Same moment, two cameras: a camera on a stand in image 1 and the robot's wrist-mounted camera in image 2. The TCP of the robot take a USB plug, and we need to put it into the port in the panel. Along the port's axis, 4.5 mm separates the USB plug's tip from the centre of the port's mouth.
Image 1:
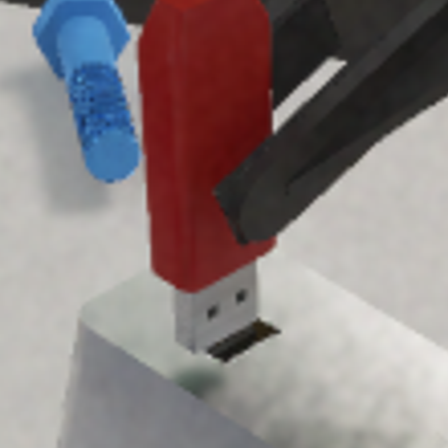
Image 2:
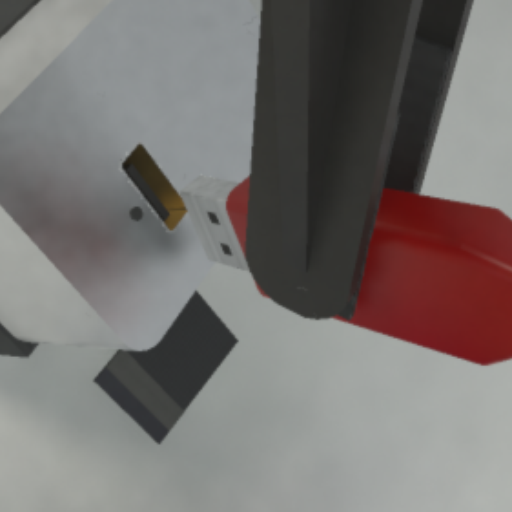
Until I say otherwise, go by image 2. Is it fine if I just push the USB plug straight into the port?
Not yet. Tilt the USB plug's tail end 12 degrees toward the top of the picture and 2 degrees to the far side, pivoting on its tip. Twist it 9 degrees counterclockwise, as seen from its tail end. Shift the USB plug 0.0048 m toward the top of the picture and 0.0044 m to the near side. Then push it straight in.
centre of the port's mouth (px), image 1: [238, 338]
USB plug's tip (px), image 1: [217, 331]
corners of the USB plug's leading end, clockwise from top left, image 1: [174, 342], [239, 306], [260, 320], [195, 356]
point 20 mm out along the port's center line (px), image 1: [264, 222]
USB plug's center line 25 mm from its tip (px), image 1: [210, 179]
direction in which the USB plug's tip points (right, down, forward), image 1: [0.10, 0.73, 0.68]
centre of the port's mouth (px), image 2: [156, 188]
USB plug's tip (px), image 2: [204, 218]
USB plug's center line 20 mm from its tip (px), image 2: [306, 243]
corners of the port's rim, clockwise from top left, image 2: [140, 141], [189, 208], [171, 232], [119, 165]
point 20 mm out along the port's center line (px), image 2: [257, 176]
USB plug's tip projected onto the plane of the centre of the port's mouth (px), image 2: [182, 219]
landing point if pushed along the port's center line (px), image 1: [212, 357]
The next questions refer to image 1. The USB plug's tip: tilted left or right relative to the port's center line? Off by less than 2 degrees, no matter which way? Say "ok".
right
